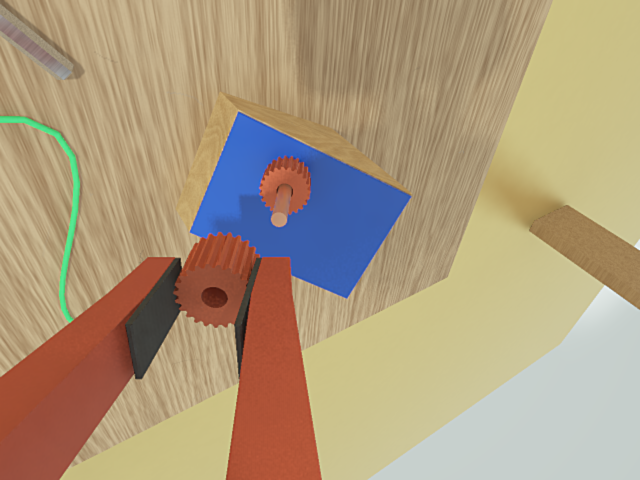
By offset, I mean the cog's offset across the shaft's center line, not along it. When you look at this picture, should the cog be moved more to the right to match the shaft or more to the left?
right

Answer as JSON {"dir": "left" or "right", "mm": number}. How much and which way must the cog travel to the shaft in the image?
{"dir": "right", "mm": 13.4}

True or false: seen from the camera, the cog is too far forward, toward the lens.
False

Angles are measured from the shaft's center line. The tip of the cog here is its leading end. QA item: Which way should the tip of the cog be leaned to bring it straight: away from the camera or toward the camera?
The tip should be leaned 4° away from the camera.

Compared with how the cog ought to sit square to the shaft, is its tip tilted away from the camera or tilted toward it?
Toward it
